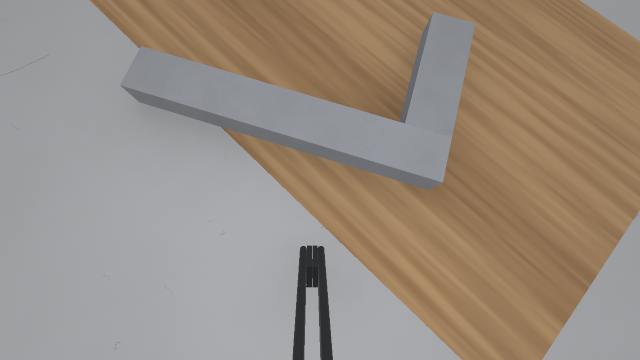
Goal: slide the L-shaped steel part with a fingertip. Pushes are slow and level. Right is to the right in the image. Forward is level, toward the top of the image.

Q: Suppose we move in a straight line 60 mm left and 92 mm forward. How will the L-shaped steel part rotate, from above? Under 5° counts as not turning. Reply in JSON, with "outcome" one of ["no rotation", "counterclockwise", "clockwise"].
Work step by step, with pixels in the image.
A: The push goes from (312, 255) to (197, 71).
In the image, it goes mostly up.
The center of mass is at (333, 106).
The push's line passes left of the center of mass.
Pushing up, left of the center of mass, turns it clockwise.
Answer: {"outcome": "clockwise"}

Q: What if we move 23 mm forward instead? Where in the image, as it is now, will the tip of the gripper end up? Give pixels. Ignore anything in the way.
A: (312, 205)
